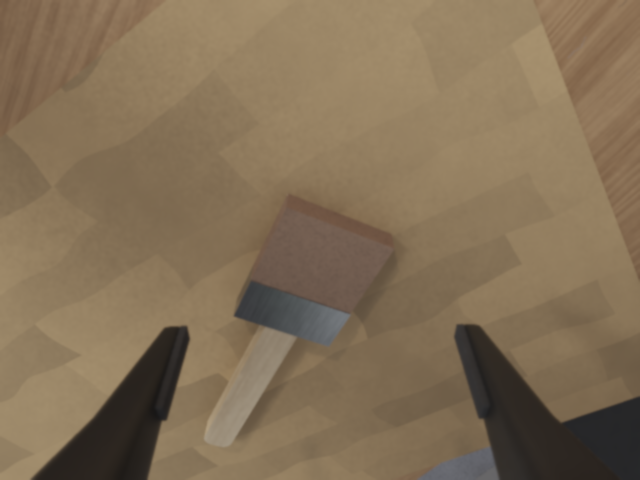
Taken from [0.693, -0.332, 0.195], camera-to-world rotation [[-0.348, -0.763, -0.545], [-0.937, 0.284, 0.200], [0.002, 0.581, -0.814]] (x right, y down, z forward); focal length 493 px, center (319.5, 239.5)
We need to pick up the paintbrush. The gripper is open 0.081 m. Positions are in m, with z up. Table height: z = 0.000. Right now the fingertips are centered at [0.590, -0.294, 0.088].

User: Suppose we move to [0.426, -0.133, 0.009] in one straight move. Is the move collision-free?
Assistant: Yes

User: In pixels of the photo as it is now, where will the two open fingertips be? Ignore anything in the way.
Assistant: [122, 464] and [241, 463]

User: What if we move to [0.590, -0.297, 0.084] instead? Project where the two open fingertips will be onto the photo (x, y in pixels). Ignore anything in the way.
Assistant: [198, 318] and [458, 316]

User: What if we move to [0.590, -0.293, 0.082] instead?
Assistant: [190, 318] and [447, 316]
